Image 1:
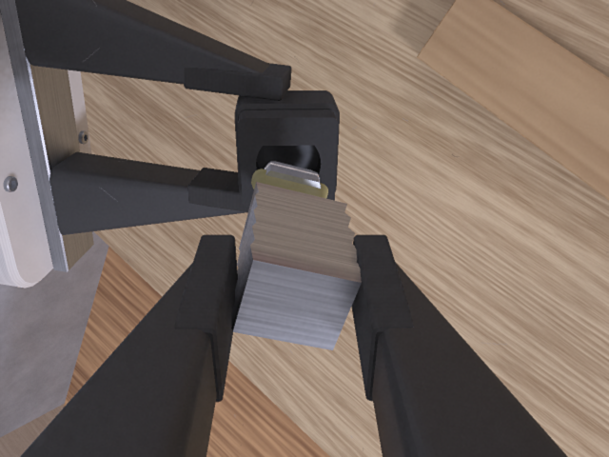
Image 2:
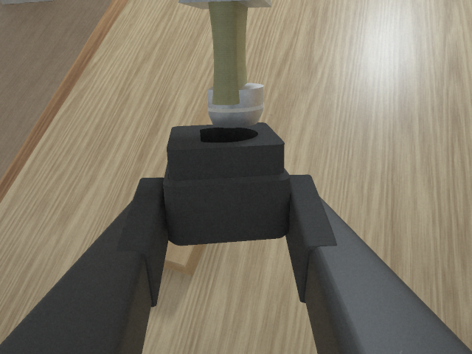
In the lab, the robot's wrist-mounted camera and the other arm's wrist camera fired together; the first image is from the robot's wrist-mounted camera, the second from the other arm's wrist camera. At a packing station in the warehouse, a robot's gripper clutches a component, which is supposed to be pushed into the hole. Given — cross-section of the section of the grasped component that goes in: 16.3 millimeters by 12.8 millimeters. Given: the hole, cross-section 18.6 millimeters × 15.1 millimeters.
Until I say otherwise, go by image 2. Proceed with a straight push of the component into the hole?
No. Roll the component 15° counterclockwise, as seen from its rear end. Move the component 2.6 mm left. Then slide it straight in.
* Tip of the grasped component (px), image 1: (289, 177)
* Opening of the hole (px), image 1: (288, 164)
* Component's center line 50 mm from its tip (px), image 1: (294, 283)
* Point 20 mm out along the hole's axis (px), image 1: (291, 195)
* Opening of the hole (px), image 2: (222, 134)
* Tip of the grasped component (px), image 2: (232, 122)
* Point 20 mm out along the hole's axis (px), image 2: (219, 53)
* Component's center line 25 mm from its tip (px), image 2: (229, 18)
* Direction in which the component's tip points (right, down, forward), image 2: [0.02, 0.94, 0.34]
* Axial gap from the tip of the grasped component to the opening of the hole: 3.0 mm
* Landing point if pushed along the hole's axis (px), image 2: (232, 133)
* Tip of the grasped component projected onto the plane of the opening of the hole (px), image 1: (289, 173)
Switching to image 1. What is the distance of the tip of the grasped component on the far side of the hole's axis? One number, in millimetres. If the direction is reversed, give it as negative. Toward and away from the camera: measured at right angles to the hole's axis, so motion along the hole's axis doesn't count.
2.7
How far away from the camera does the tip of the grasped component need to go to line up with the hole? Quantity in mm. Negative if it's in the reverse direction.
-2.7
